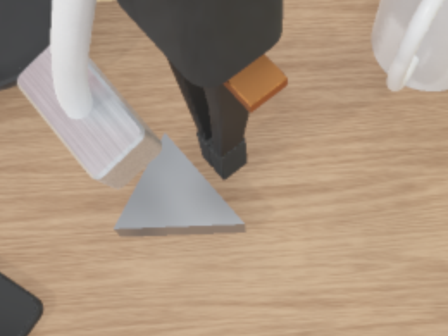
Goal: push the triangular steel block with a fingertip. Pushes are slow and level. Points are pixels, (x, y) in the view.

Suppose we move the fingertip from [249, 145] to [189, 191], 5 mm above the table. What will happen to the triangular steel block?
It slides along with almost no turn.
